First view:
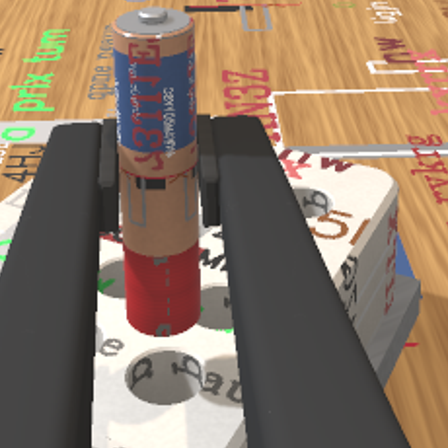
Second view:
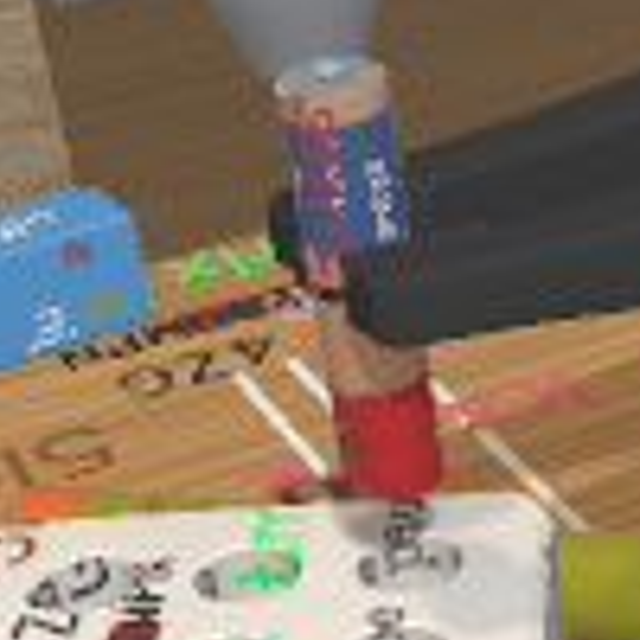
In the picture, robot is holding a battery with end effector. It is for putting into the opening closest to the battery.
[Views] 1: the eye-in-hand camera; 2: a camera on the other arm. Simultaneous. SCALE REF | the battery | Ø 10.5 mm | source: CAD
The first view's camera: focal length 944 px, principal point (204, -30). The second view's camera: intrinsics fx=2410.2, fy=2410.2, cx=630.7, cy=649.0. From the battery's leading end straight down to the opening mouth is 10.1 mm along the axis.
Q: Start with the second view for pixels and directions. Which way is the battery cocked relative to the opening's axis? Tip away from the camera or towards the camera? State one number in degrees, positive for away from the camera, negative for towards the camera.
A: 0
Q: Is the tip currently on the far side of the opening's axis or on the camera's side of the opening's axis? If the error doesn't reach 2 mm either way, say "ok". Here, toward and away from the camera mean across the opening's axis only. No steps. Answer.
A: ok
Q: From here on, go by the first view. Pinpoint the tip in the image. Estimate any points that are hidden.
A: (163, 314)
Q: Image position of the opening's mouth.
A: (166, 374)
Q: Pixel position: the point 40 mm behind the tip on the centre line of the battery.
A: (154, 49)
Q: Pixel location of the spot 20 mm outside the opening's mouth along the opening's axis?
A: (162, 253)
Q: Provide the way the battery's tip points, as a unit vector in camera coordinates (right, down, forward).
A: [0.02, 0.96, 0.29]
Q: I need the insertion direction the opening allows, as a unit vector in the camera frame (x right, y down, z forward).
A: [0.02, 0.96, 0.29]
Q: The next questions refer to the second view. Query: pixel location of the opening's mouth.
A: (409, 561)
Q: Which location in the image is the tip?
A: (395, 480)
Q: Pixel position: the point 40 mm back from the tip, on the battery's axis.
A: (336, 116)
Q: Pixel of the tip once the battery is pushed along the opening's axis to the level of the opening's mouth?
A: (408, 562)
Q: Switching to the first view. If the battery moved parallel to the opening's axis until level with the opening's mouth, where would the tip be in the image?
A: (166, 374)
